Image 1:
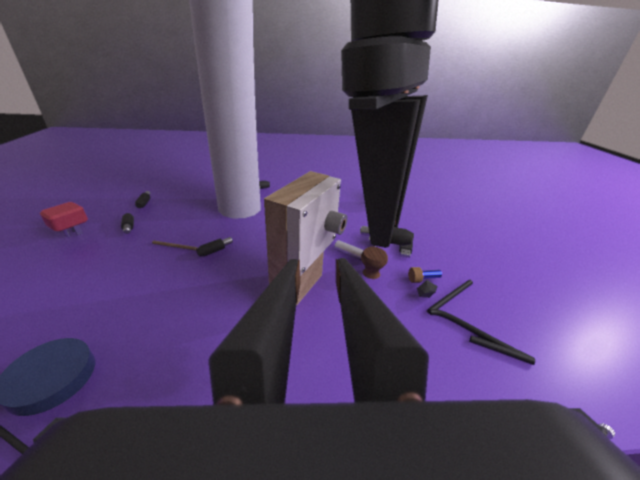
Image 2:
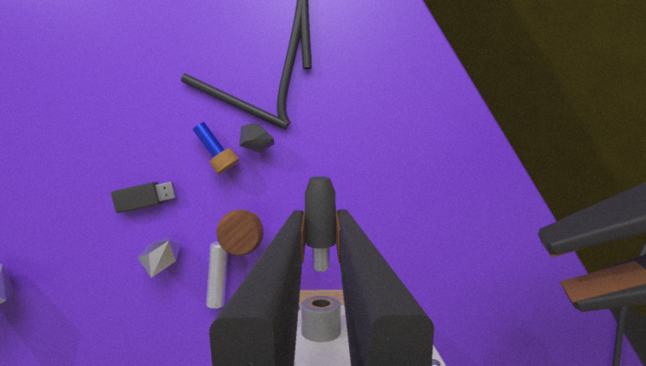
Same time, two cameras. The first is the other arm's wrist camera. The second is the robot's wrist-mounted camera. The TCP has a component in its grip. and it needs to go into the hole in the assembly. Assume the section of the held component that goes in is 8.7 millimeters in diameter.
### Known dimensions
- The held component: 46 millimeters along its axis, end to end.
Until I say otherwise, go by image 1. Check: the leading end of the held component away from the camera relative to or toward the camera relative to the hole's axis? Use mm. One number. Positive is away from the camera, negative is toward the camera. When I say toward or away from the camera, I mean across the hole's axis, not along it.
-0.1

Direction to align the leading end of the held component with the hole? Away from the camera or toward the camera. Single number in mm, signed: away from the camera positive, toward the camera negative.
0.1

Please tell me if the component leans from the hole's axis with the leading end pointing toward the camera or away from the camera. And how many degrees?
4° away

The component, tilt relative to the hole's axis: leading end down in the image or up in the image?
down

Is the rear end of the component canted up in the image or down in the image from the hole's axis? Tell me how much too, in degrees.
7° up
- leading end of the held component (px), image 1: x=361, y=230
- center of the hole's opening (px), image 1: x=343, y=224
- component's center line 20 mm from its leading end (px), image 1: x=382, y=233
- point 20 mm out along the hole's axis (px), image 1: x=363, y=231
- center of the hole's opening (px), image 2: x=321, y=303
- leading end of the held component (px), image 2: x=321, y=268
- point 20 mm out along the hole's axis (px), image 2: x=321, y=264
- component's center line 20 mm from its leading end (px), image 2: x=320, y=231
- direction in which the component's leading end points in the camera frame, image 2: [0.01, 0.97, 0.22]
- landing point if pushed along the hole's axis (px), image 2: x=321, y=303
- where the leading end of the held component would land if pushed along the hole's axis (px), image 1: x=343, y=224

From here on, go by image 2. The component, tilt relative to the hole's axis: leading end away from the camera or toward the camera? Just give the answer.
away
